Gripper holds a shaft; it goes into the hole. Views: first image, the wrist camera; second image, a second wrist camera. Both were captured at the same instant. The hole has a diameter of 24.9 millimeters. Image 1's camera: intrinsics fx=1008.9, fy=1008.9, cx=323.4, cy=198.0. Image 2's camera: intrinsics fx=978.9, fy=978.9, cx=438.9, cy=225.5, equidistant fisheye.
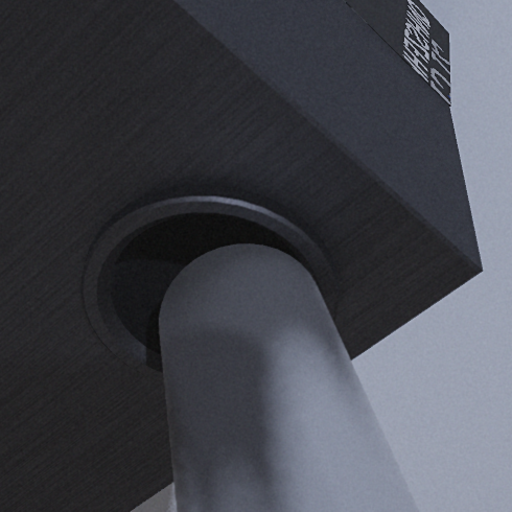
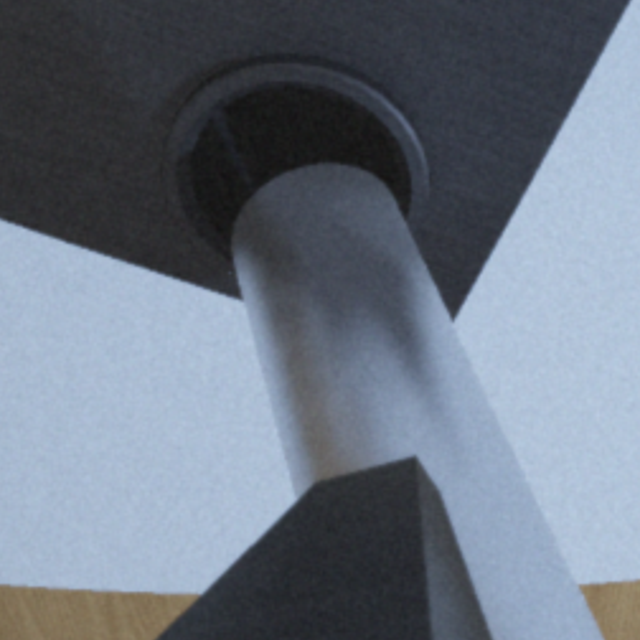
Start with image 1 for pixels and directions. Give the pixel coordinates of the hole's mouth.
(209, 303)

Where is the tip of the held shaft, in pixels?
(240, 312)

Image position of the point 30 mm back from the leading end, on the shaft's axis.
(278, 454)

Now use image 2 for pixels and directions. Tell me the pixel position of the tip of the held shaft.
(312, 224)

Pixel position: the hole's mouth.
(292, 188)

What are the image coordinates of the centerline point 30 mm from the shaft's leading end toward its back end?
(382, 419)

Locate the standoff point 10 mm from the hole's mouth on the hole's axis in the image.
(281, 238)

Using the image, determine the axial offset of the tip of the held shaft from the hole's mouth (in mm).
2.6 mm

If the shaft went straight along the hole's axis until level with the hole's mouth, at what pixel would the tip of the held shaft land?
(314, 211)

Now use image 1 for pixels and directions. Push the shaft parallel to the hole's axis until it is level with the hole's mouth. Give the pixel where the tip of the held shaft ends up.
(241, 298)

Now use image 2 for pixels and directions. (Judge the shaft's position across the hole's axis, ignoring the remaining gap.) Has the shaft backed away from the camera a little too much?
Yes

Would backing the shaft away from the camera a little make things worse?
Yes

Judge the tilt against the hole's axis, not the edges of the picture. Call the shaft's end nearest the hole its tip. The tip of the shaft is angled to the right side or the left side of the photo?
It is angled to the left side.

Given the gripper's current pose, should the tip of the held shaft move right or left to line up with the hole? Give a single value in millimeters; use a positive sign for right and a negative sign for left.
-3.1

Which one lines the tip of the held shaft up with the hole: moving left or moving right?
Left
